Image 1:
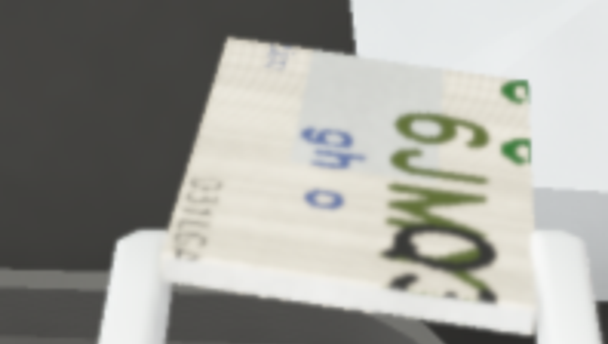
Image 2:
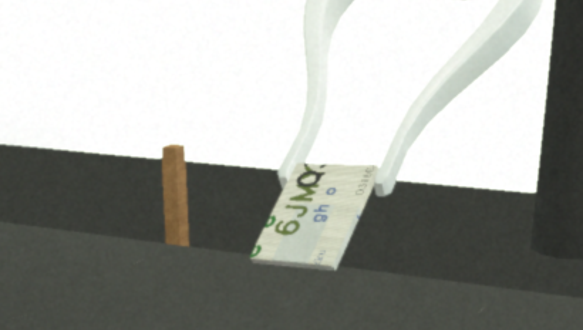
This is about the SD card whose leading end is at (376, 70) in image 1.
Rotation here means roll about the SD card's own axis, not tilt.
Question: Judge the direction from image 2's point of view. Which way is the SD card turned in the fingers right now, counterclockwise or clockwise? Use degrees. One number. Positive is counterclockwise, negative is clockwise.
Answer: 7

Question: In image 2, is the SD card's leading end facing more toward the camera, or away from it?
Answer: toward

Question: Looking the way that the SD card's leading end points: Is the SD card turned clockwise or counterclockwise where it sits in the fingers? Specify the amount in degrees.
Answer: clockwise, 7°
